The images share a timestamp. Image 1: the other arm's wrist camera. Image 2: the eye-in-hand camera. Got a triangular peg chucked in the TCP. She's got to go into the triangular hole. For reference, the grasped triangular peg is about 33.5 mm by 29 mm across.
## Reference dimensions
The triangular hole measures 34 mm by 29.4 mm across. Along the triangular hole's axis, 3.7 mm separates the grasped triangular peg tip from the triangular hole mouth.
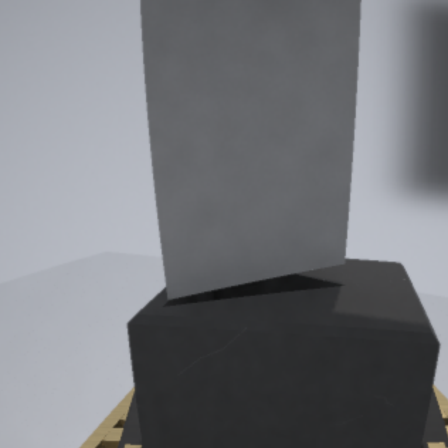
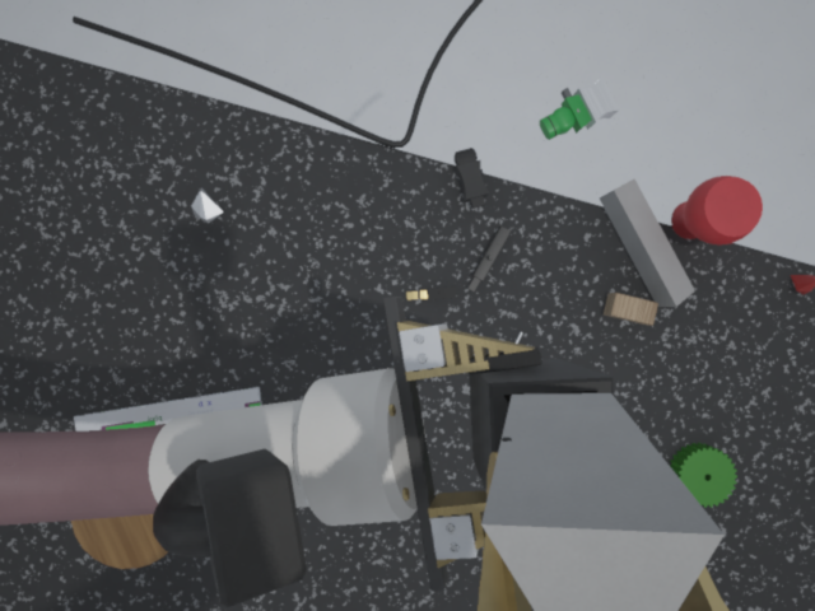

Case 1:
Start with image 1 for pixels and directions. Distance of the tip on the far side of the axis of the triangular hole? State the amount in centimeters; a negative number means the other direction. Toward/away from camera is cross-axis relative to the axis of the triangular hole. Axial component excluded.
0.25
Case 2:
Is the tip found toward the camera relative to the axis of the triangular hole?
No
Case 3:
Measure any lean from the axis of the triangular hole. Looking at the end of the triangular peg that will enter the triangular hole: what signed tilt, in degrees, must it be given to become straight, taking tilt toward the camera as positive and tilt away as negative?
12°
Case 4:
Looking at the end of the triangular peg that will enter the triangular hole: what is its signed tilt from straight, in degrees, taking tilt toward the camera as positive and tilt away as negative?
-12°
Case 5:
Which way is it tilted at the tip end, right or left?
right
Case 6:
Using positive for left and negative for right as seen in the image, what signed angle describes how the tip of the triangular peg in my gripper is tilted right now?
-2°
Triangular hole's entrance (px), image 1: (241,279)
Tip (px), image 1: (243,257)
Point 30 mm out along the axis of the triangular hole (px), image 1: (242,117)
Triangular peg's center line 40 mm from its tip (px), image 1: (237,41)
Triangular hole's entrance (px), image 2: (551,420)
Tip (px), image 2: (561,421)
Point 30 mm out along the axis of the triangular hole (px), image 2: (577,440)
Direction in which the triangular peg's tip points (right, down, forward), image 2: [0.22, -0.02, 0.98]
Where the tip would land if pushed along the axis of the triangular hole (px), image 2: (559,419)
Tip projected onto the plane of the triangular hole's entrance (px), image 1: (243,275)
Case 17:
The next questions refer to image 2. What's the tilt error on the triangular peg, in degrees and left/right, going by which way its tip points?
13° right
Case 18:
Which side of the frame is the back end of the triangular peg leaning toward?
Left
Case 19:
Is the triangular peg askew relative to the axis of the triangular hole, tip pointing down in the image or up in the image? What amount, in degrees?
Up, 1°
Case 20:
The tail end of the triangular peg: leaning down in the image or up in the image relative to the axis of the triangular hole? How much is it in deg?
Down, 1°
